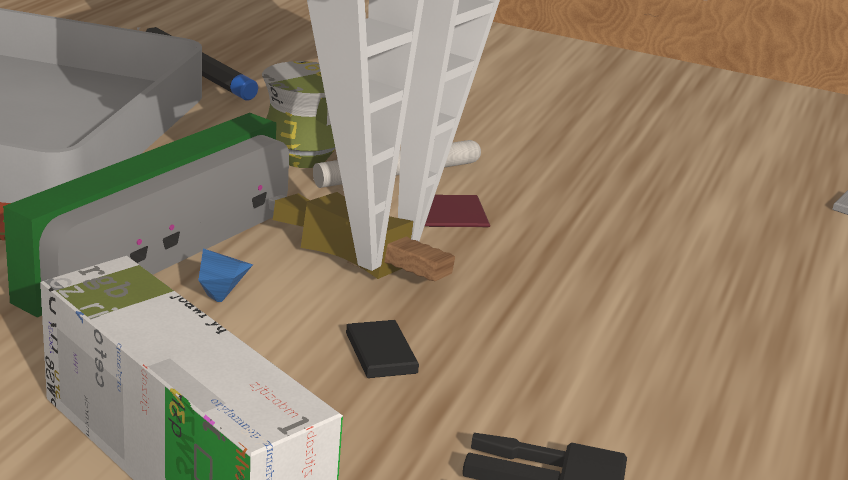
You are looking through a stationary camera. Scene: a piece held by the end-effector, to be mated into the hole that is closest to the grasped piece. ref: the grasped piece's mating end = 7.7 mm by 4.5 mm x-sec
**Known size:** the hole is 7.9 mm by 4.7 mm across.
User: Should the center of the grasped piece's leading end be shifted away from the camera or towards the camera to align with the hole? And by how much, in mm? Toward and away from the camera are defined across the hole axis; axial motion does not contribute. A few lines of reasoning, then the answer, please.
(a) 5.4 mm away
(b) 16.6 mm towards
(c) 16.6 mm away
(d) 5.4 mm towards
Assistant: Tip at (274, 202), hole at (259, 200)
Gap along the axis ≈ 2.5 mm
Pushed straight in, it lands at (269, 199)
Its miss has a component of 8.9 px away from the camera
Scale that way ≈ 1.64 px/mm
Offset = 8.9 / 1.64 = 5.4 mm
Answer: d
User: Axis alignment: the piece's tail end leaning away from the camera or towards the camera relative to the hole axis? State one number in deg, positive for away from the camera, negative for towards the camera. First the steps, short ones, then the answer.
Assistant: If it were straight, the piece would be seen about 55° from end-on
It's seen about 56° from end-on
Its tail end leans 56 - 55 = 1° away from the camera, so its tip points towards the camera
Answer: 1
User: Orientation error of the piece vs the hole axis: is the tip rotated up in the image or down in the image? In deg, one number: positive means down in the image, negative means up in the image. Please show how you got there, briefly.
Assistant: Tip at (274, 202)
50 mm back along its center line: (388, 246)
If it were straight, that would be at (385, 248)
The difference has a component of 2.6 px up in the image
At about 2.92 px/mm, that's 2.6 / 2.92 = 0.9 mm
Its tail end leans asin(0.9 / 50) = 1° that way, so its tip points down in the image
Answer: 1
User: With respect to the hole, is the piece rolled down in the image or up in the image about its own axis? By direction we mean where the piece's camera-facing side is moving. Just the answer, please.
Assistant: Up
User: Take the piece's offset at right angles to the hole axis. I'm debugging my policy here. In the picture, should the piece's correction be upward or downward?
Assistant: Downward
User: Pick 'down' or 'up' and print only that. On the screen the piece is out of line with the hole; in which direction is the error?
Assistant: up
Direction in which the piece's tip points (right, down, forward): [-0.83, -0.32, 0.45]
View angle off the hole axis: 54°
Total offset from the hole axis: 5.7 mm
